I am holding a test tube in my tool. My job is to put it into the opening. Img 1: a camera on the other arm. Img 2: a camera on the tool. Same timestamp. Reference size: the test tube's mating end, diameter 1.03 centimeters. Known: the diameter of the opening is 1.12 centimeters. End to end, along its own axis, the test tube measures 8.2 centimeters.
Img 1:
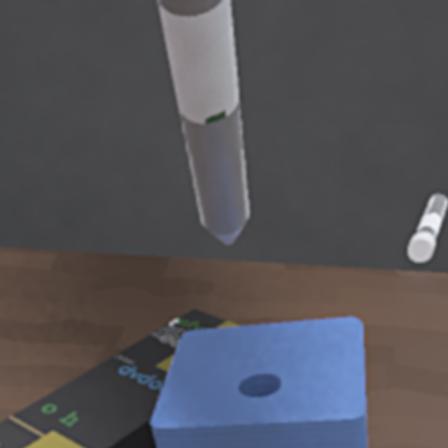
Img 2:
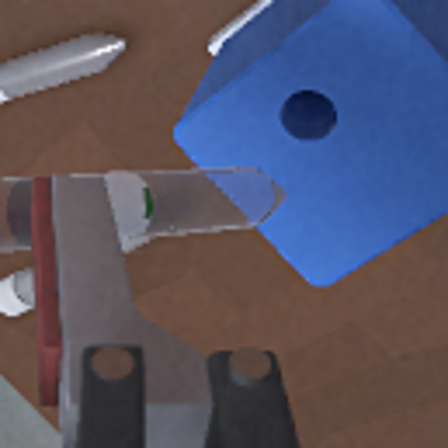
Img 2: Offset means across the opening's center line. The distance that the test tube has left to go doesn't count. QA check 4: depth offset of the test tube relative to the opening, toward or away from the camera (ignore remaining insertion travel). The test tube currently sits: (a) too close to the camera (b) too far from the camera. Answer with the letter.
a
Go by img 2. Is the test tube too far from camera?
No
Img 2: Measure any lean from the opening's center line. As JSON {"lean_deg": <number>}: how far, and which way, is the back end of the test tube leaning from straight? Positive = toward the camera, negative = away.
{"lean_deg": 14}
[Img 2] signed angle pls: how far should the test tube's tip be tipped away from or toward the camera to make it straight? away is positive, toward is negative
-14°
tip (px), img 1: [228, 239]
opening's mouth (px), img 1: [260, 385]
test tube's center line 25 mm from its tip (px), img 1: [217, 161]
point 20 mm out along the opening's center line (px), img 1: [249, 315]
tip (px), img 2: [280, 194]
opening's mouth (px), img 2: [308, 116]
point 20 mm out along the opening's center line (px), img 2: [293, 158]
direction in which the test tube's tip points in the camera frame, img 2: [0.75, -0.06, 0.66]
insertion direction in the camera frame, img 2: [0.37, -0.47, 0.80]
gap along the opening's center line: 39.4 mm
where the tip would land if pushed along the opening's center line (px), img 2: [312, 105]
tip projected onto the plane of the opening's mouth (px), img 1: [251, 388]
